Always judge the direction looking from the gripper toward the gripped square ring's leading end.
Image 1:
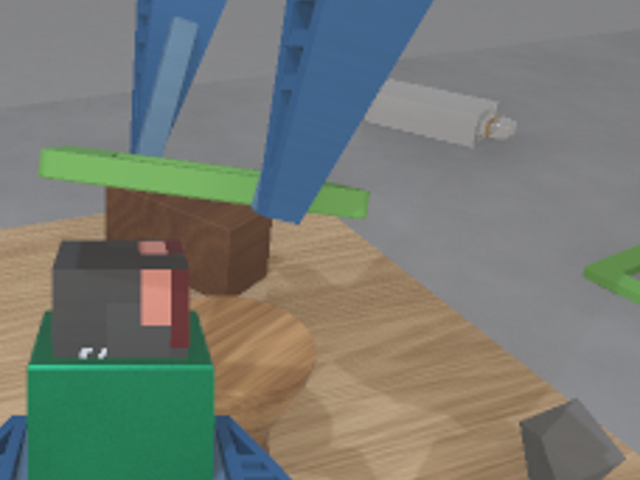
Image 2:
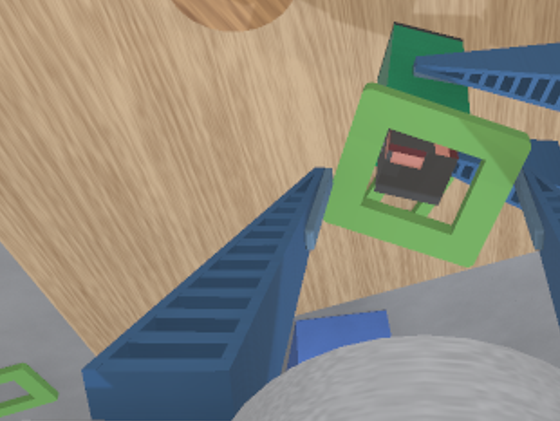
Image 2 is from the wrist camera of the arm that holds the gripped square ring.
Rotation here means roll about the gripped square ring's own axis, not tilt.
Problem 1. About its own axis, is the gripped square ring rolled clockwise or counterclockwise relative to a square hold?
Clockwise
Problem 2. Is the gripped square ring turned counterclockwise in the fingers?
No
